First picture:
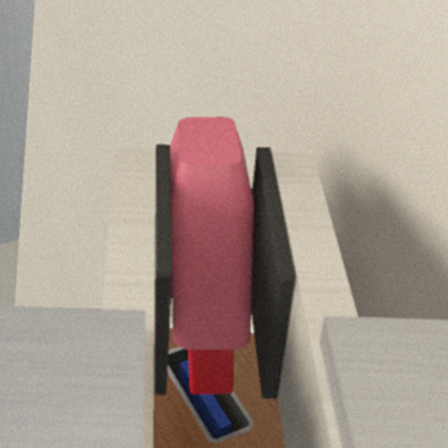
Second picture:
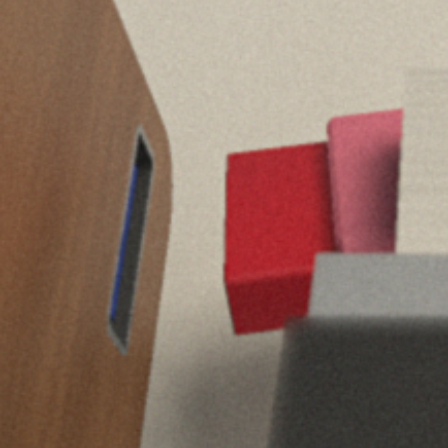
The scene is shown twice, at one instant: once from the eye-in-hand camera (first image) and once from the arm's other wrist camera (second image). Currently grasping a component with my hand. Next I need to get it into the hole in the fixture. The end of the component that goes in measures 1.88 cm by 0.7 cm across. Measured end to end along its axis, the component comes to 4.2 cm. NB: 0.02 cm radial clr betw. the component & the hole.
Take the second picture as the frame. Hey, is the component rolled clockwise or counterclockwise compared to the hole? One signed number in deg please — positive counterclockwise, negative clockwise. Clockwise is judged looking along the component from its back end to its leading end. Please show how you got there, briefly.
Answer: Across its leading end, its midline runs from (224, 211) to (235, 268)
Matched to the hole, that would run from (224, 225) to (234, 254)
So it's rolled about 27° clockwise
Final answer: -27
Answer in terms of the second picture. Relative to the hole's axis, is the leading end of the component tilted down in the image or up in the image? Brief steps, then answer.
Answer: Leading end at (229, 240)
10 mm back along its center line: (336, 226)
If it were straight, that would be at (336, 242)
The difference has a component of 15.9 px up in the image
At about 10.84 px/mm, that's 15.9 / 10.84 = 1.5 mm
Its back end leans asin(1.5 / 10) = 9° that way, so its leading end points down in the image
Final answer: down
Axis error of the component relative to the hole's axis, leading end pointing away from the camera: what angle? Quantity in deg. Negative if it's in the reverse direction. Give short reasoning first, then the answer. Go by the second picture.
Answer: If it were straight, the component would be seen about 80° from end-on
It's seen about 84° from end-on
Its back end leans 84 - 80 = 4° away from the camera, so its leading end points towards the camera
Final answer: -4
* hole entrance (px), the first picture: (205, 389)
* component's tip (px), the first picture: (208, 354)
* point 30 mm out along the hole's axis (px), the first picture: (218, 266)
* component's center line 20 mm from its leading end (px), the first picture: (208, 257)
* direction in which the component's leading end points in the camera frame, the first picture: [0.04, 0.92, 0.39]
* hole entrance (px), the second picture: (132, 238)
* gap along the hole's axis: 9.2 mm
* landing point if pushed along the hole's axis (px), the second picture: (132, 238)
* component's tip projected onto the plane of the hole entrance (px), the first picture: (205, 389)
